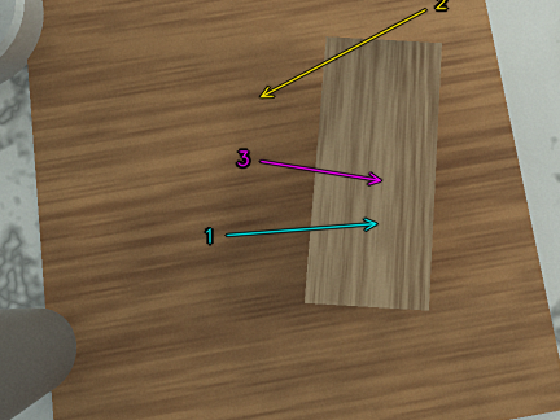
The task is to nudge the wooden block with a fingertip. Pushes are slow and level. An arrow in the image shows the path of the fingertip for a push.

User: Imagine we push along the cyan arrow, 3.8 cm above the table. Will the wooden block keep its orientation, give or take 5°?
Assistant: No.
